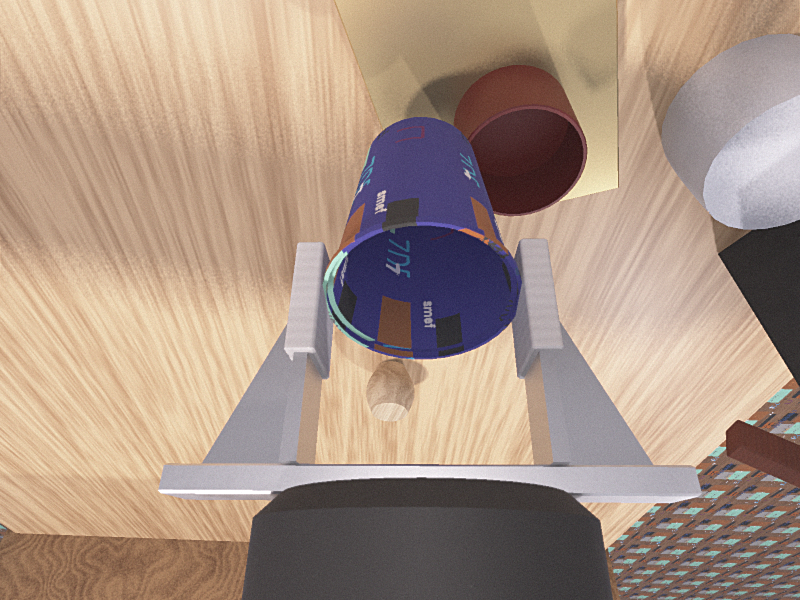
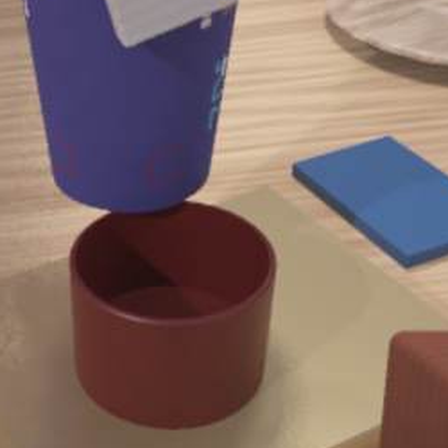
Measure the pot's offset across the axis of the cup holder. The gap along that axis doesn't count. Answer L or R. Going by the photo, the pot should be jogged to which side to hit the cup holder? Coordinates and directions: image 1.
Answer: R
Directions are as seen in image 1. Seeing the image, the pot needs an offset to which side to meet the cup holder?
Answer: The right
